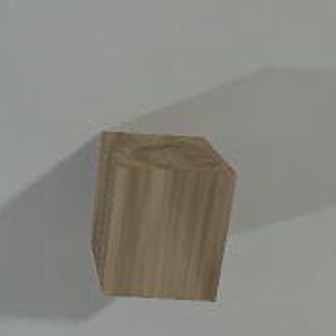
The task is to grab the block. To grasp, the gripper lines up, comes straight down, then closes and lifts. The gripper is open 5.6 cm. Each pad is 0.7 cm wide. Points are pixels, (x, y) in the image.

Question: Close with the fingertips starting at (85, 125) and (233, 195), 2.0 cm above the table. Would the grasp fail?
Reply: No
